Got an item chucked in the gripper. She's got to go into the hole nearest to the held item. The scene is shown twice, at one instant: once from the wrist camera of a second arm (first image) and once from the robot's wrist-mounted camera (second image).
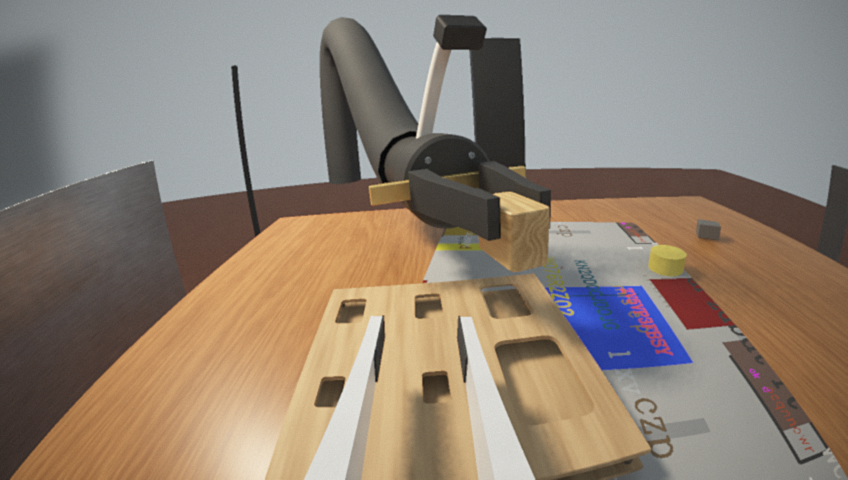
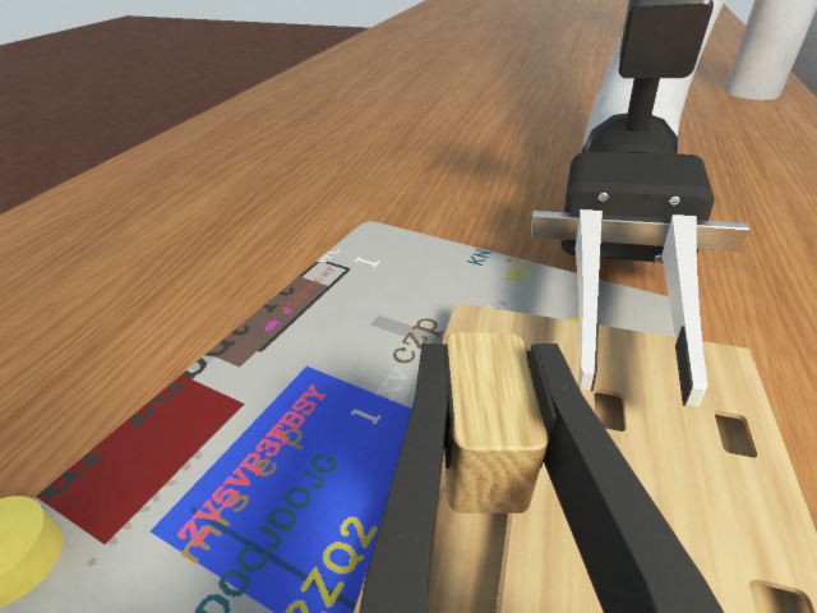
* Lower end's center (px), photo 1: [511, 254]
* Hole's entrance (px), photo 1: [504, 298]
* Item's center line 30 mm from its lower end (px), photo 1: [511, 202]
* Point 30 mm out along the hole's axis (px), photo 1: [505, 254]
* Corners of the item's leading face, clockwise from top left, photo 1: [477, 246], [510, 240], [549, 264], [512, 273]
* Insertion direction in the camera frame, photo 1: [0.07, 0.94, 0.33]
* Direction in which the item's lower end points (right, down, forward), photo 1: [0.08, 0.94, 0.34]
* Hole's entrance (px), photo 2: [465, 550]
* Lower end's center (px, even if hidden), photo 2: [481, 450]
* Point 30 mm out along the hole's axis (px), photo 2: [471, 502]
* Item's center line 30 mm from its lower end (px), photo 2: [491, 384]
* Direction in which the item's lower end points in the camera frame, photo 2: [0.00, 0.78, 0.62]
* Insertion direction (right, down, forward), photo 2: [0.01, 0.78, 0.63]
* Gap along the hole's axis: 35.8 mm
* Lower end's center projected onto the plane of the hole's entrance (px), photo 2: [473, 510]
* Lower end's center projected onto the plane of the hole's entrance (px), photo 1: [510, 310]
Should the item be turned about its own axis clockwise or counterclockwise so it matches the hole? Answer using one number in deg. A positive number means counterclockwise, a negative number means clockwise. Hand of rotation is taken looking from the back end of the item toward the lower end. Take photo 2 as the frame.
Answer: -15.4
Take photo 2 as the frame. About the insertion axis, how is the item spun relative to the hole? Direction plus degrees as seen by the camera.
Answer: CCW 15.4°
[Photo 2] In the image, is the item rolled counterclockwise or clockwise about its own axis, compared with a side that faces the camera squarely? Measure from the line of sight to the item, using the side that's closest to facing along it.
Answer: Counterclockwise
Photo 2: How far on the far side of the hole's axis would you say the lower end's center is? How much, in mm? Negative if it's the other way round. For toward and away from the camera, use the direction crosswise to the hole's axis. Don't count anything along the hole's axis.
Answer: +14.9
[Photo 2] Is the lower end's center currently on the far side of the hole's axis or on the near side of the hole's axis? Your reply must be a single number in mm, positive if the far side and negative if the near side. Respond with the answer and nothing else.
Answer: +14.9
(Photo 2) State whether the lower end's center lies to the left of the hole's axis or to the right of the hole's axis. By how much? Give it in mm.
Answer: Right, 1.1 mm
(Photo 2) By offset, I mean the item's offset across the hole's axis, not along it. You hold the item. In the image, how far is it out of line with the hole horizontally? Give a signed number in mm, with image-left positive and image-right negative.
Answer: -1.1 mm
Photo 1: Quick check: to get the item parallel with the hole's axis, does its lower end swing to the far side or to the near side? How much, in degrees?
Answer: Near side, 0.5 degrees
